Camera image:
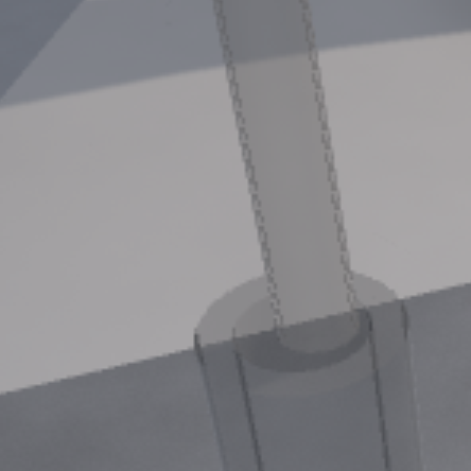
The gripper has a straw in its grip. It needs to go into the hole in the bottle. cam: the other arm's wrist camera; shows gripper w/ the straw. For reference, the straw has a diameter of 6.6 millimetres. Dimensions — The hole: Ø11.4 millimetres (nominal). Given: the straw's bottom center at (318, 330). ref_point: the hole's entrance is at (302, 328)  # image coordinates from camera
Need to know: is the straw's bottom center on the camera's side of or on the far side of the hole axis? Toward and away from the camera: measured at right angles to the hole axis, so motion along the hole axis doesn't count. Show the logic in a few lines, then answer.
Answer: Bottom at (318, 330), hole at (302, 328)
Gap along the axis ≈ 0.4 mm
Pushed straight in, it lands at (319, 334)
Its miss has a component of 7.7 px towards the camera
Scale that way ≈ 7.31 px/mm
Offset = 7.7 / 7.31 = 1.1 mm
Answer: Camera's side
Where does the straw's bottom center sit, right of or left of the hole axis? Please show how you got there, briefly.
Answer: Bottom at (318, 330), hole at (302, 328)
Gap along the axis ≈ 0.4 mm
Pushed straight in, it lands at (319, 334)
Its miss has a component of 16.0 px right
Scale that way ≈ 12.37 px/mm
Offset = 16.0 / 12.37 = 1.3 mm
Answer: Right
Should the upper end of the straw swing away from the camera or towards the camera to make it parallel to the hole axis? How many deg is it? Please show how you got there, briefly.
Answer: If it were straight, the straw would be seen about 53° from end-on
It's seen about 58° from end-on
Its upper end leans 58 - 53 = 5° away from the camera, so its bottom points towards the camera
Answer: 5° towards
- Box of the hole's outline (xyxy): [232, 288, 372, 372]
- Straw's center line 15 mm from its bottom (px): (289, 164)
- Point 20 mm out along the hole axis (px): (267, 113)
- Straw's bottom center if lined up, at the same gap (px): (301, 324)
